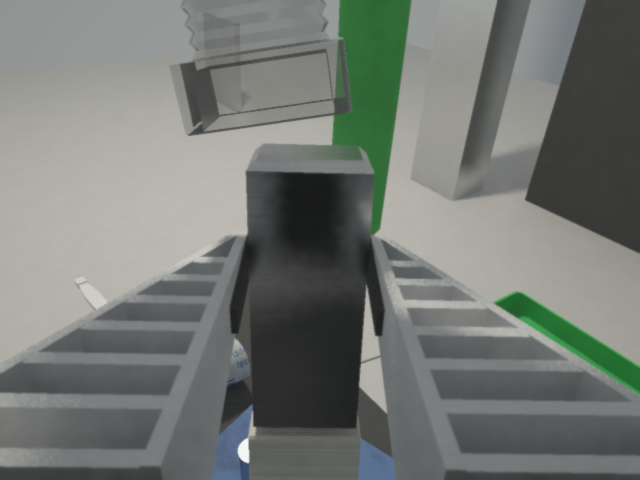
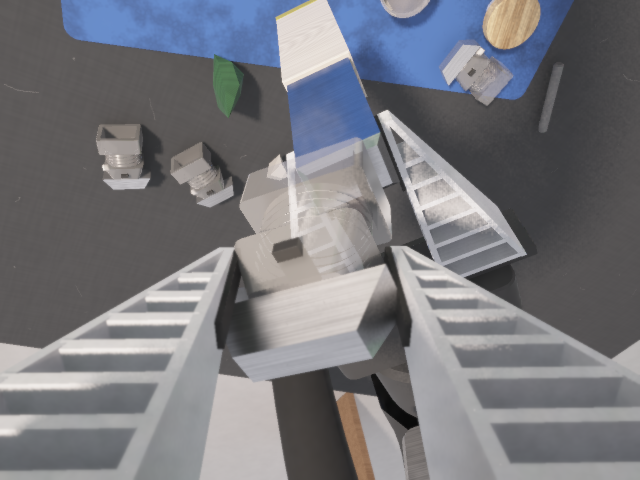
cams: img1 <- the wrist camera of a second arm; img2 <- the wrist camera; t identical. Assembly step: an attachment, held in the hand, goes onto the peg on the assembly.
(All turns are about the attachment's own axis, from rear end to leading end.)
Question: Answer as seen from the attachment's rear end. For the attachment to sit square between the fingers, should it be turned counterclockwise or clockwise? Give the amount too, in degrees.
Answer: clockwise, 23°
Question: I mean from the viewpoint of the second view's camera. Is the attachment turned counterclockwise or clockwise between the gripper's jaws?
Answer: counterclockwise
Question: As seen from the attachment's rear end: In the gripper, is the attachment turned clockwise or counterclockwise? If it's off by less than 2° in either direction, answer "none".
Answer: counterclockwise
